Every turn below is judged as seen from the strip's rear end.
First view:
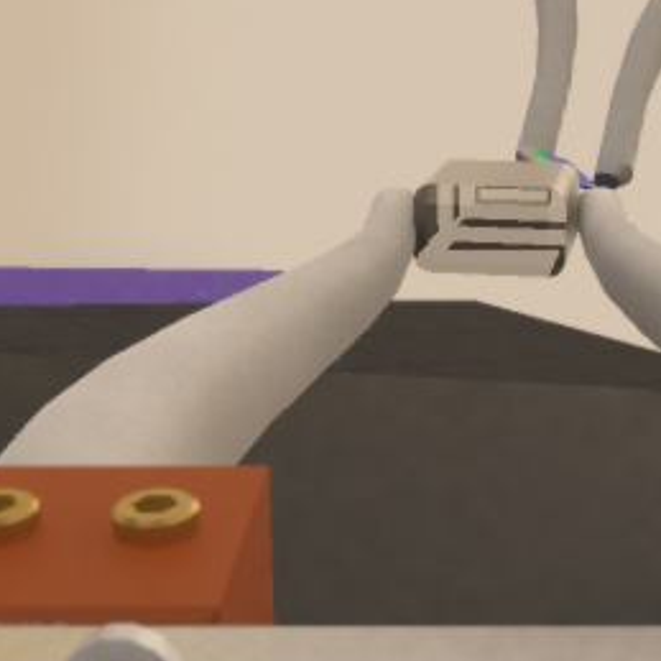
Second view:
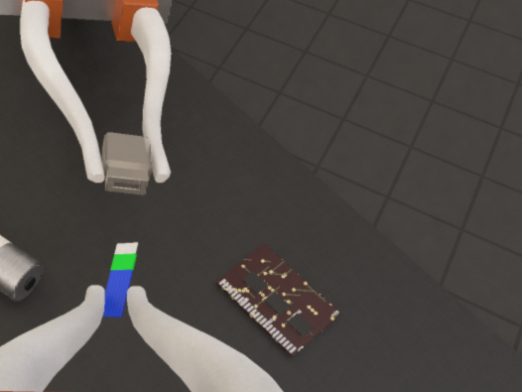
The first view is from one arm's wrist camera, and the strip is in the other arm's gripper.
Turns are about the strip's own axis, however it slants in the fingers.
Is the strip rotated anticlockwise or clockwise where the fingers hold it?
Anticlockwise

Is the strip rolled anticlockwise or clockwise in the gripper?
Anticlockwise

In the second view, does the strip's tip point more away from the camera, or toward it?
Away

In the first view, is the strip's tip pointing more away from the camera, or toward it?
Toward
